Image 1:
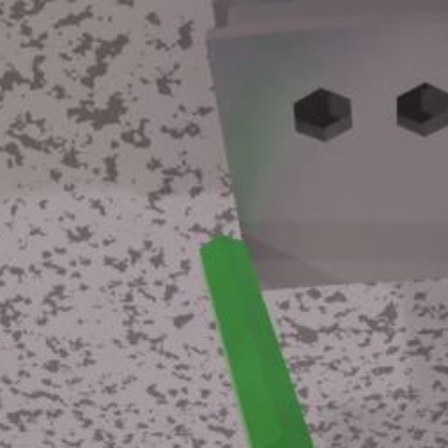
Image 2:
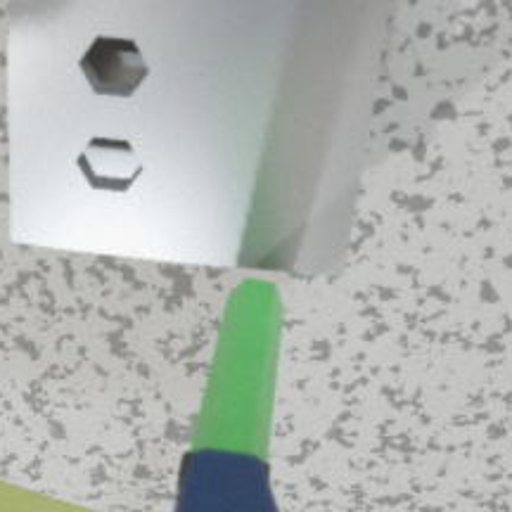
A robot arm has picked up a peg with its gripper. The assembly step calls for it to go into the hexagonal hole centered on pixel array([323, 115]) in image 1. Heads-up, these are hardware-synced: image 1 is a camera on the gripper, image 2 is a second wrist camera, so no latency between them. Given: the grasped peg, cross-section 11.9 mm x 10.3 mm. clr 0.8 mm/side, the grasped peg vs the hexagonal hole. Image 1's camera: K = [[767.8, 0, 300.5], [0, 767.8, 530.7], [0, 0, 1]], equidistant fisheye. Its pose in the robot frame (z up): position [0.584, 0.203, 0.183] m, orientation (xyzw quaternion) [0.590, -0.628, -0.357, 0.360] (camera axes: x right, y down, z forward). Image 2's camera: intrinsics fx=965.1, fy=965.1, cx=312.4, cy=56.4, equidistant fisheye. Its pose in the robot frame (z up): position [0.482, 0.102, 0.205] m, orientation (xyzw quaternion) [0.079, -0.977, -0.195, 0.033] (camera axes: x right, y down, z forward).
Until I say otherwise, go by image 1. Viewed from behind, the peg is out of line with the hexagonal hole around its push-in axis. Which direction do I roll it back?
Counterclockwise
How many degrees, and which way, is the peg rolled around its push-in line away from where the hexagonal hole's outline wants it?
5° clockwise.
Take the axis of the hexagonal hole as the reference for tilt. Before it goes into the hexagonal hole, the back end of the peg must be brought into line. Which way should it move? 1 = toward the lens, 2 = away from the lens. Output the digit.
2
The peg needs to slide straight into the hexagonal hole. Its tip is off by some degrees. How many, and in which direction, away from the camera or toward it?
6 degrees, away from the camera.
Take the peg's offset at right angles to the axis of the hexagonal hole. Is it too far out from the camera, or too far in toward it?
Too far out from the camera, 34.4 mm.
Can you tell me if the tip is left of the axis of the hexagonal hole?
Yes
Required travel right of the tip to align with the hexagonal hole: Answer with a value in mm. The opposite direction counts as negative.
22.1
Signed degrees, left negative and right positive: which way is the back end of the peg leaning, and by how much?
+12°
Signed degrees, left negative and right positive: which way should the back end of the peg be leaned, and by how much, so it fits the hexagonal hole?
-12°
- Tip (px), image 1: [222, 255]
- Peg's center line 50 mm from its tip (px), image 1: [266, 403]
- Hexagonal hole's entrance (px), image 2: [109, 165]
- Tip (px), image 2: [256, 302]
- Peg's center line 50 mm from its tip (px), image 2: [233, 429]
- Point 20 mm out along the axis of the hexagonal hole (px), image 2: [92, 219]
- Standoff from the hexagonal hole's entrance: 5.5 mm
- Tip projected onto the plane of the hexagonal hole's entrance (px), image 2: [256, 286]
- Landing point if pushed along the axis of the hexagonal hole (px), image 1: [222, 240]
